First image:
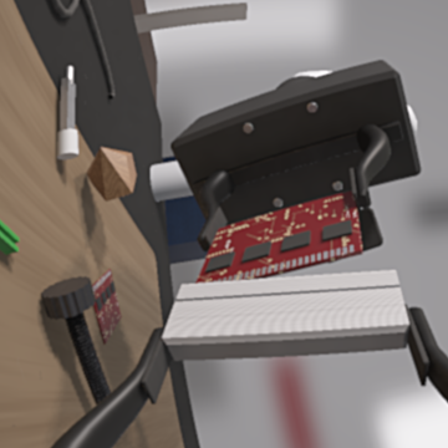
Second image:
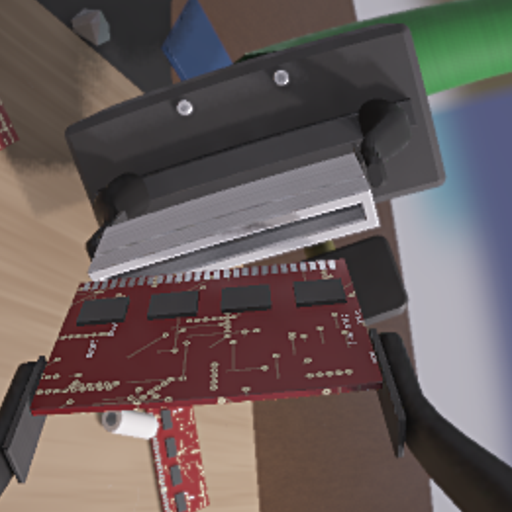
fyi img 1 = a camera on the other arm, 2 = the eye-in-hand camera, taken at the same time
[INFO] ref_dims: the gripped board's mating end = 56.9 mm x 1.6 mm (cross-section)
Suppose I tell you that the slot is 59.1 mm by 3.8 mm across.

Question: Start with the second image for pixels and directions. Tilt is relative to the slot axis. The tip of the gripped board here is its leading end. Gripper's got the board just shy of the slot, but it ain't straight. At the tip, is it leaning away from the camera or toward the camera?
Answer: Away

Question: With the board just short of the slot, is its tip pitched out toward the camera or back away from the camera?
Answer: Back away from the camera

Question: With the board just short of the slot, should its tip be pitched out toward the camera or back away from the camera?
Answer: Out toward the camera

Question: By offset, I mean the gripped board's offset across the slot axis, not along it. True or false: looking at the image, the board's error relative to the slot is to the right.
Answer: False

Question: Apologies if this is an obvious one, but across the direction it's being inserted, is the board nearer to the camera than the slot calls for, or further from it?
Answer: further

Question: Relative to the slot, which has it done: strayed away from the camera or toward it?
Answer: away

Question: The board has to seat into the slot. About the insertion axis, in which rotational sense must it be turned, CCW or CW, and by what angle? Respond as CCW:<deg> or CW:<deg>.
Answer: CCW:13.0

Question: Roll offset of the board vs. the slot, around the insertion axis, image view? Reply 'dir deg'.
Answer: cw 13.0
